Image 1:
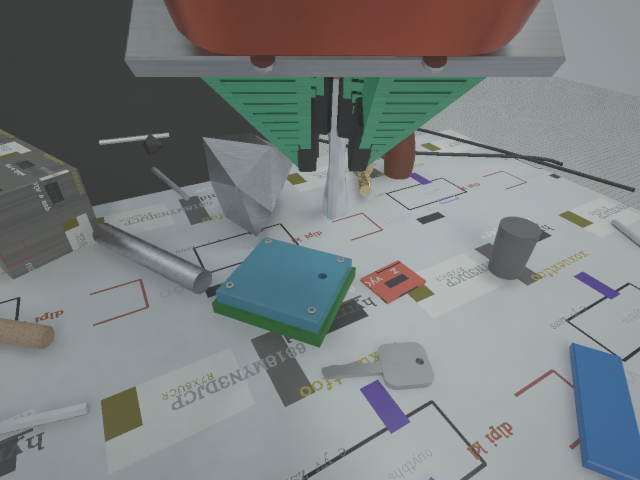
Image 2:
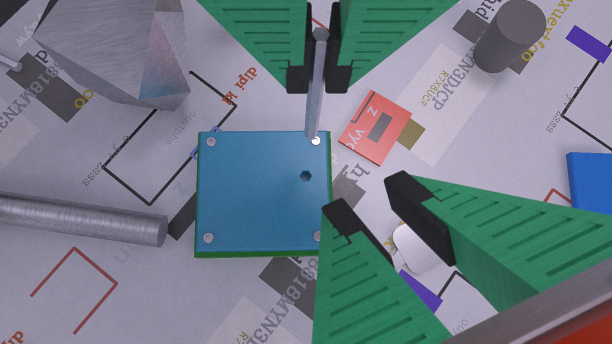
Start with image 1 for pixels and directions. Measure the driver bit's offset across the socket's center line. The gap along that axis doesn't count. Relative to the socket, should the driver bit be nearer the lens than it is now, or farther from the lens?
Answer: Nearer
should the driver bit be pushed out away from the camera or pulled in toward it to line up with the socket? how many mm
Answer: pulled in toward the camera, 7 mm
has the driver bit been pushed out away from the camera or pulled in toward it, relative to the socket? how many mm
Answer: pushed out away from the camera, 7 mm
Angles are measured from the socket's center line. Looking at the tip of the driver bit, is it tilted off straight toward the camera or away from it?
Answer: Toward
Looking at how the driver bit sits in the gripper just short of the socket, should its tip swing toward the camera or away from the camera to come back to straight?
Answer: Its tip should swing 2° away from the camera.
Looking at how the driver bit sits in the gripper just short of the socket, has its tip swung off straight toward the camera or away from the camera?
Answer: Its tip has swung 2° toward the camera.
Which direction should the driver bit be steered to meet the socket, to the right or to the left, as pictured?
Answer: It should be steered to the left.
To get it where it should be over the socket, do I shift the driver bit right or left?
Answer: left
